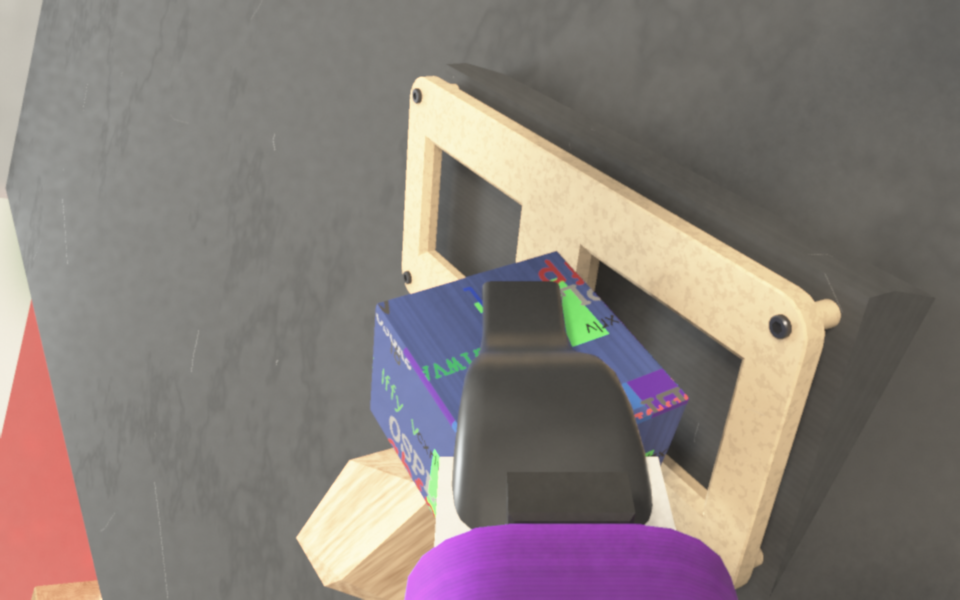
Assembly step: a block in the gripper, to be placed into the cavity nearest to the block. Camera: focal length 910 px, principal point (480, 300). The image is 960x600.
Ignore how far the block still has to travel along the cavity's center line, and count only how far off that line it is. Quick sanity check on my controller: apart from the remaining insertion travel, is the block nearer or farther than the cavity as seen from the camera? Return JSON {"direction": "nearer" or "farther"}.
{"direction": "nearer"}

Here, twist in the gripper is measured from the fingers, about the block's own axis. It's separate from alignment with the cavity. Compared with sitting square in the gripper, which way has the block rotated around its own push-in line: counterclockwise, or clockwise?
It has rotated clockwise, by 13 degrees.

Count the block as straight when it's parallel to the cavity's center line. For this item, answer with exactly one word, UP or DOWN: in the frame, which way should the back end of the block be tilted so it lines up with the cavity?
UP

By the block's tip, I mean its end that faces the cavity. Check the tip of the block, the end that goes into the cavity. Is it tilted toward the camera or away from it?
Toward the camera

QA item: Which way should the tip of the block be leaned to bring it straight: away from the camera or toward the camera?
The tip should be leaned 4° away from the camera.

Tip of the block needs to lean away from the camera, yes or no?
Yes

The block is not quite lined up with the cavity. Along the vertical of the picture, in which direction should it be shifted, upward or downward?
Downward

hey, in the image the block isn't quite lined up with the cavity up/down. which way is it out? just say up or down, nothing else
up

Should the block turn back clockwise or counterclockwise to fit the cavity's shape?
counterclockwise

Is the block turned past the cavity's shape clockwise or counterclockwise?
clockwise

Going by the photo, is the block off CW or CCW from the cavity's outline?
It's off 13° CW.
